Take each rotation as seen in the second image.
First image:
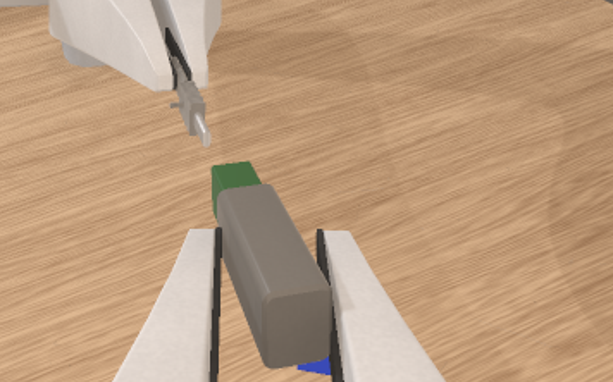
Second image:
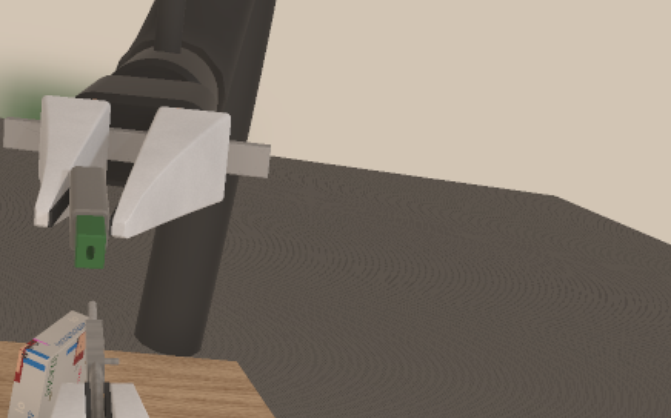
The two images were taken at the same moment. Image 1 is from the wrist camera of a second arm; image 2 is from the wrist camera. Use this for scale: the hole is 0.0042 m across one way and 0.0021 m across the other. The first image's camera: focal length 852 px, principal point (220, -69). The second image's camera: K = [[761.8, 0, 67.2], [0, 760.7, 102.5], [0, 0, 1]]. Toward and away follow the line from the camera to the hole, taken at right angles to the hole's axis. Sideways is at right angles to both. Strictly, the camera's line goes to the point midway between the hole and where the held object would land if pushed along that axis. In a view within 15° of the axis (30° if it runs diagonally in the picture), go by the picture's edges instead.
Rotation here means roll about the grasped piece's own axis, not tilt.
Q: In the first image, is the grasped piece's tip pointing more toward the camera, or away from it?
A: Toward
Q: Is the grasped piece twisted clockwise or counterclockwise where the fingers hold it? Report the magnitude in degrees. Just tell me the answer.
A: 0 deg
